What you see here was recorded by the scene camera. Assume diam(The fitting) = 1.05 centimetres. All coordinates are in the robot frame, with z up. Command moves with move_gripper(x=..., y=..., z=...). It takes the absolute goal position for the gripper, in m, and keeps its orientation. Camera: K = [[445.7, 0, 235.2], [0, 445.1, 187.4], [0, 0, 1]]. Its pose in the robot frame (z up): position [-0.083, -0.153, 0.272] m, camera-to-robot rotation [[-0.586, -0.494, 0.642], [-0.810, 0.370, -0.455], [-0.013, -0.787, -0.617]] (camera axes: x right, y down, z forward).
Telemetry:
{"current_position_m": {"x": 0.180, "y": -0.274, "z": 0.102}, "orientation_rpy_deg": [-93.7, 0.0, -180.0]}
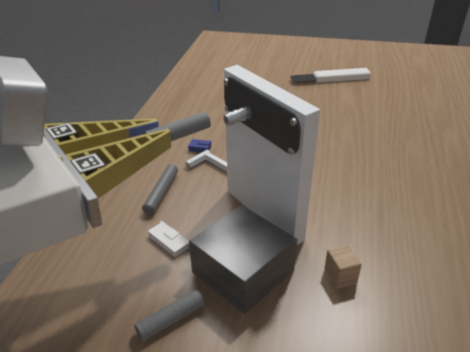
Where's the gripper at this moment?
{"x": 0.180, "y": -0.274, "z": 0.102}
